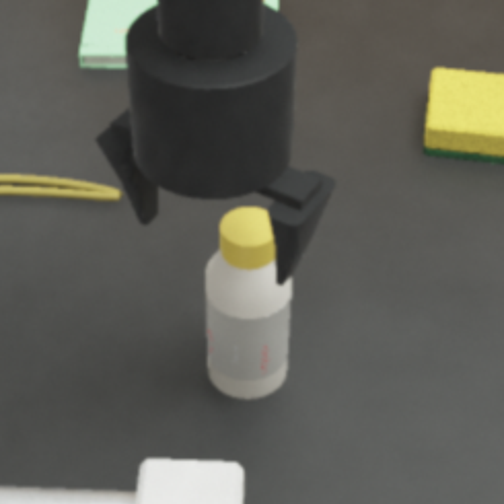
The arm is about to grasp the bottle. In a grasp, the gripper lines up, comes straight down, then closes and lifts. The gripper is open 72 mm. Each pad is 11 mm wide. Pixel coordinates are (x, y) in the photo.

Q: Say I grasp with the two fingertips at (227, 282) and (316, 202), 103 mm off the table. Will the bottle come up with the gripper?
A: No.
